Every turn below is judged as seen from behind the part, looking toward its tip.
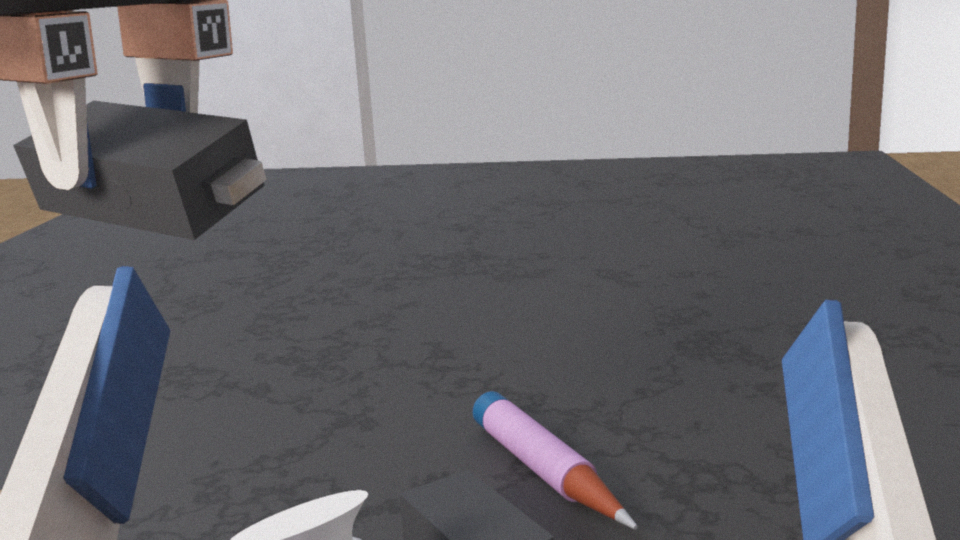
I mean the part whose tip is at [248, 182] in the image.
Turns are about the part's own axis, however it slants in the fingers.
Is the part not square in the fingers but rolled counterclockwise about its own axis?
No
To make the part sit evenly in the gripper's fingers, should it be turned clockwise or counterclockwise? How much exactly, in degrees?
Counterclockwise, 16°
